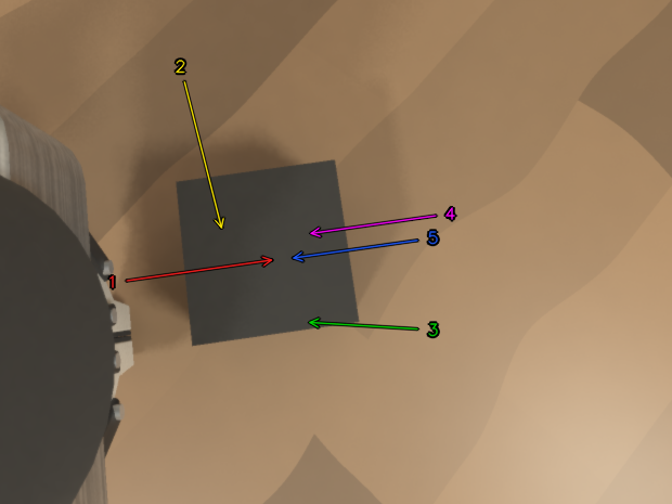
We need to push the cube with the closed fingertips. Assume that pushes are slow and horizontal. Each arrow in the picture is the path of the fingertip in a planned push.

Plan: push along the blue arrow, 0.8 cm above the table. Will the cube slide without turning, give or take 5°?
Yes
